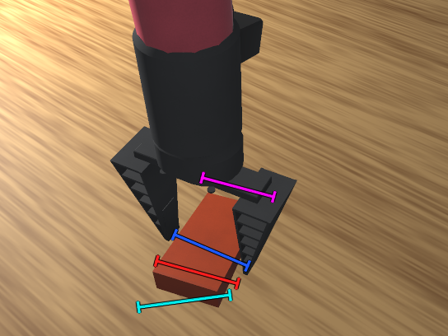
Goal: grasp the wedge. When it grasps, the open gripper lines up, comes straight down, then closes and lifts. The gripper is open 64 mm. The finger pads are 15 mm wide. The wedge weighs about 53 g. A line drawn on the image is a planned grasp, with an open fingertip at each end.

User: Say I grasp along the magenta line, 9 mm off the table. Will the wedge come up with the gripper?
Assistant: No.
